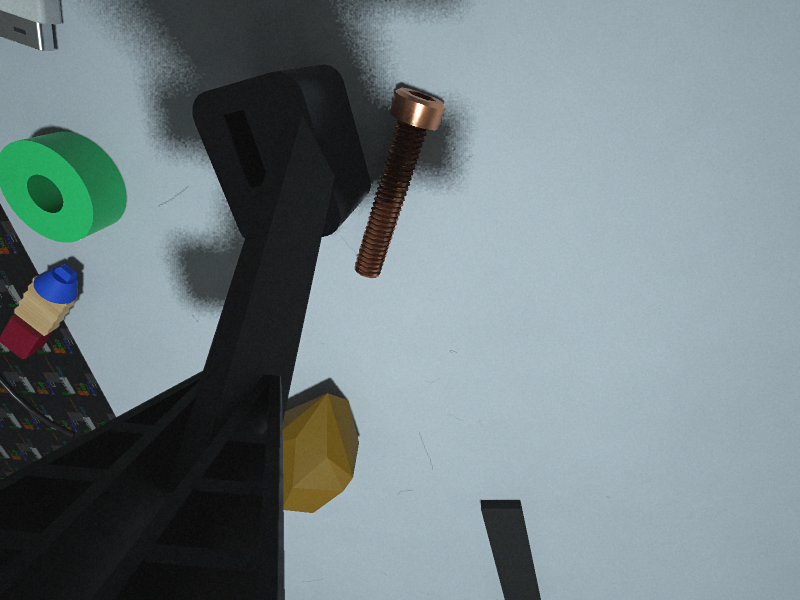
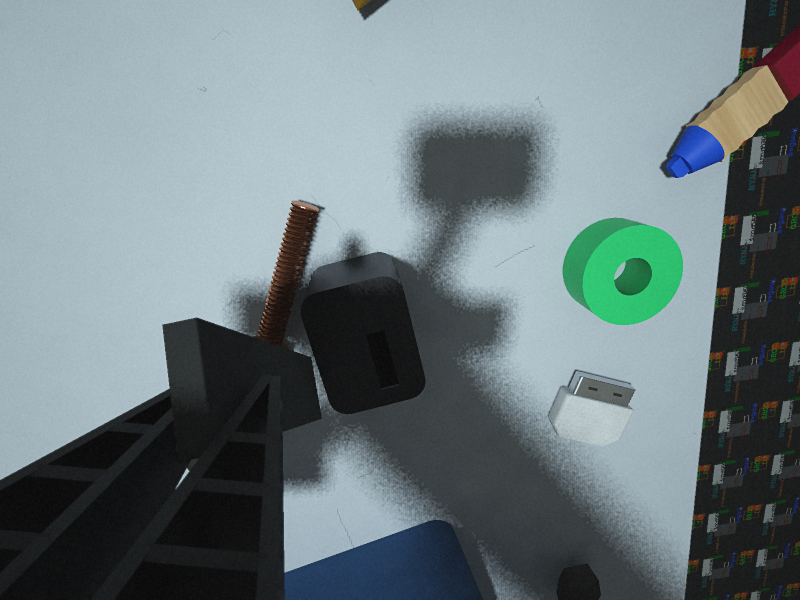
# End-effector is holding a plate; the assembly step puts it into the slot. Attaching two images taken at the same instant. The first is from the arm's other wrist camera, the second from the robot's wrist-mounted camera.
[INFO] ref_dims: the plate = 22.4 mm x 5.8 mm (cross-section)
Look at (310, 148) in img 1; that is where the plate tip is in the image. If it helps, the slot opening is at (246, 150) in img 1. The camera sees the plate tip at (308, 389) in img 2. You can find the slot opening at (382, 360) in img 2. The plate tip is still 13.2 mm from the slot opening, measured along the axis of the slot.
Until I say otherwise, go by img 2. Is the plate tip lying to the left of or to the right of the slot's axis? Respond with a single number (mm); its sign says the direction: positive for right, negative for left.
-27.1
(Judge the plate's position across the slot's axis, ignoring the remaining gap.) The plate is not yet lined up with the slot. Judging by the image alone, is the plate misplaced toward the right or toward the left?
Toward the left
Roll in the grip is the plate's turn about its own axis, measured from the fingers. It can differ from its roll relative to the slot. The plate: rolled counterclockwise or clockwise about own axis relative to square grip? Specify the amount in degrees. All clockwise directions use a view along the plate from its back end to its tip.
Counterclockwise, 16°
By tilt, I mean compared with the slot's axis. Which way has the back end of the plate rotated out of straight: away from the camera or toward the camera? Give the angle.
Toward the camera, 29°
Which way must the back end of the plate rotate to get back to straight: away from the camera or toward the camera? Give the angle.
Away from the camera, 29°
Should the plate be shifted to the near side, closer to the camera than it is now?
Yes
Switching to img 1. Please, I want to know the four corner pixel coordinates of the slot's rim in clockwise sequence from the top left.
(222, 115), (242, 109), (269, 183), (250, 187)
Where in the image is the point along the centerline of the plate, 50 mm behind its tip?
(272, 295)
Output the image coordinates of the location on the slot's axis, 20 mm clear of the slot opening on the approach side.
(214, 164)
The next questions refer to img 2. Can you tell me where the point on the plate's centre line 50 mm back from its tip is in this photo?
(268, 388)
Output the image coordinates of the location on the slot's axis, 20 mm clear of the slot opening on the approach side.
(385, 385)
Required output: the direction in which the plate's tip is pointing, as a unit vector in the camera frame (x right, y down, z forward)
[0.01, 0.19, 0.98]
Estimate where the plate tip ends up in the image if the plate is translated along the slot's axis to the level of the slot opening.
(312, 372)
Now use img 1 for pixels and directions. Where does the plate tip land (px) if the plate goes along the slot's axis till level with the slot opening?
(325, 140)
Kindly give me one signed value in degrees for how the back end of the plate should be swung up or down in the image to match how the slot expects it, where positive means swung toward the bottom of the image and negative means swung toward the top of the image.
-29°
